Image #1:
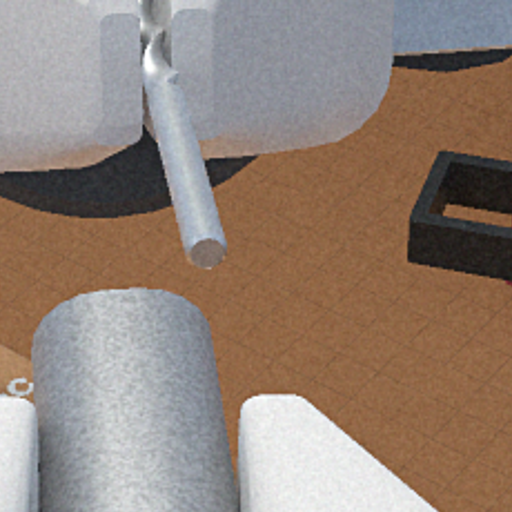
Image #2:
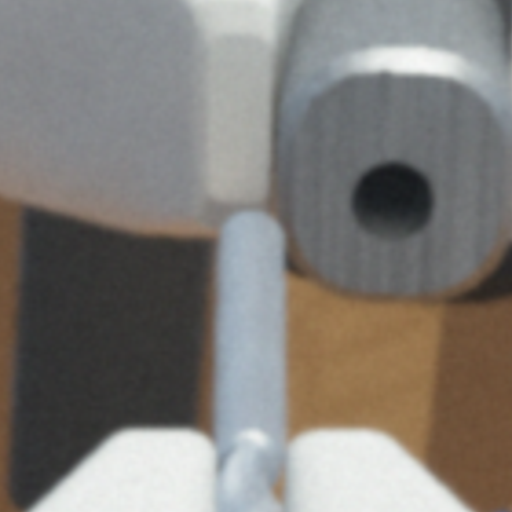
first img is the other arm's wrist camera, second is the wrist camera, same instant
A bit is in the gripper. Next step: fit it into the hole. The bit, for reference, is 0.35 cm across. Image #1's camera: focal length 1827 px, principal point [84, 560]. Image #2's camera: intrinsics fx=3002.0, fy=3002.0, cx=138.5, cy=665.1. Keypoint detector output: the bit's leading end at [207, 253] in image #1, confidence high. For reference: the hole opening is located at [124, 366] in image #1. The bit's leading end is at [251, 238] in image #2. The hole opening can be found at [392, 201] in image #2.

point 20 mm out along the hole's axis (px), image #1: [106, 208]
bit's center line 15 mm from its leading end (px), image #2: [250, 362]
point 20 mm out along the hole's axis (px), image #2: [393, 318]
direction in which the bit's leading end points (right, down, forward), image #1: [0.09, 0.67, -0.74]
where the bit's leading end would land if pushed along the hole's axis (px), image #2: [259, 175]
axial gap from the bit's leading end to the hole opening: 11.6 mm
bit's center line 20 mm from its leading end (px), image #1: [174, 131]
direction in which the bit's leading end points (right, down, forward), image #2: [0.03, -0.53, 0.85]
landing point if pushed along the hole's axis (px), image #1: [222, 347]

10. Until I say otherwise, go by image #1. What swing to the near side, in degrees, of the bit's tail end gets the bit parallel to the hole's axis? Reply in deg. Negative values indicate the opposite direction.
+6

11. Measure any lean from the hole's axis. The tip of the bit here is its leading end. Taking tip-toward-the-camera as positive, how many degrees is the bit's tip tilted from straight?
6 degrees
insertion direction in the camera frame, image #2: [0.07, -0.44, 0.90]

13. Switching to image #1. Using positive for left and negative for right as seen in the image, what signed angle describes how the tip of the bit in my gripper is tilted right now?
-3°

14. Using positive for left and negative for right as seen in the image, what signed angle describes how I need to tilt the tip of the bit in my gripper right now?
3°

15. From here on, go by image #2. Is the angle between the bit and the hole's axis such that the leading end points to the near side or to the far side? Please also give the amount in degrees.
6° to the near side

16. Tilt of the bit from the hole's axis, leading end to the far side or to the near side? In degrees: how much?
6° to the near side
